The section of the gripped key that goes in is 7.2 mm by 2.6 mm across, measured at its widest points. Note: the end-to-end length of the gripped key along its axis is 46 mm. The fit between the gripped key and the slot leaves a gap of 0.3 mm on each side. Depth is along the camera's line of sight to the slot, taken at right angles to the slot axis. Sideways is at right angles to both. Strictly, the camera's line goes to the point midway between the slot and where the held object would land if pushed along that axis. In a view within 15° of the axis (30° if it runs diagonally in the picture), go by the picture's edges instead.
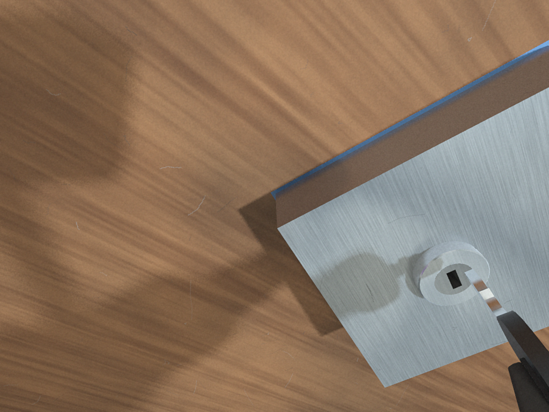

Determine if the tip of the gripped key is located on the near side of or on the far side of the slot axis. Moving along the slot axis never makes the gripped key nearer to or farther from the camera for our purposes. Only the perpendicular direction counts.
Near side
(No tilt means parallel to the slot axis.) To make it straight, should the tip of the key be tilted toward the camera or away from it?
The tip should be tilted 2° away from the camera.
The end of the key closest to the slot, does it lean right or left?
It leans right.
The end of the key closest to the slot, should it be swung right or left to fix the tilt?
It should be swung left.
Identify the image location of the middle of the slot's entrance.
[454, 279]
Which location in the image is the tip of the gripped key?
[469, 272]
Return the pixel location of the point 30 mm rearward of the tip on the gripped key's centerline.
[536, 364]
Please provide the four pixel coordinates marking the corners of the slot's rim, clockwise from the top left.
[446, 273], [455, 269], [462, 285], [453, 289]
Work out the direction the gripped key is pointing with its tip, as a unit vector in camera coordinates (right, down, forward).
[0.02, -0.50, 0.87]
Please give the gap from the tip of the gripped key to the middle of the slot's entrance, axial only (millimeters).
9 mm
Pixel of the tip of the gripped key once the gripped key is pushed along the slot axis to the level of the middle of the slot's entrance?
[454, 255]
